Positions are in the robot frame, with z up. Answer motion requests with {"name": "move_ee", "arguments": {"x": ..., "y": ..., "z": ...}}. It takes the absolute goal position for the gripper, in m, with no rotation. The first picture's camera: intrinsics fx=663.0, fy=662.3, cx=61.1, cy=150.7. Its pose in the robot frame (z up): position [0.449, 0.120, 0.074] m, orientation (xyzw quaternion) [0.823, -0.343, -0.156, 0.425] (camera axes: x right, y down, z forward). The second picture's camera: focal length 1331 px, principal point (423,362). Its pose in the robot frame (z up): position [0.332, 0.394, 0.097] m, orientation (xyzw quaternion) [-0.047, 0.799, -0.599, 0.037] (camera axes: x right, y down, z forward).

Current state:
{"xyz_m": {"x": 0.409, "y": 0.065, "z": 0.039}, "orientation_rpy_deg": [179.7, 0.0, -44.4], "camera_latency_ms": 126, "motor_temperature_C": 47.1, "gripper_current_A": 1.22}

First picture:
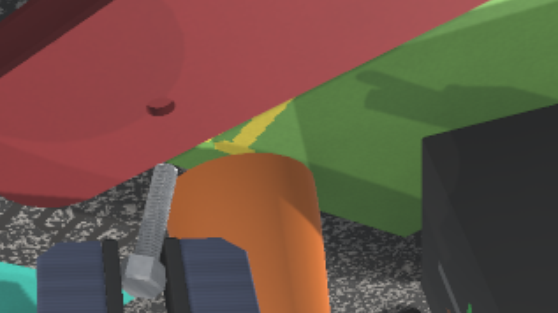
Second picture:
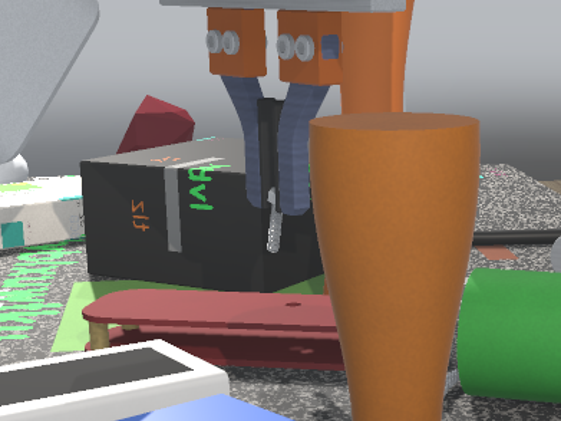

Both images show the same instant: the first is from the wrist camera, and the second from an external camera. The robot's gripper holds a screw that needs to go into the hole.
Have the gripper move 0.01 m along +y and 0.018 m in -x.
{"name": "move_ee", "arguments": {"x": 0.391, "y": 0.075, "z": 0.039}}
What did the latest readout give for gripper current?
1.22 A
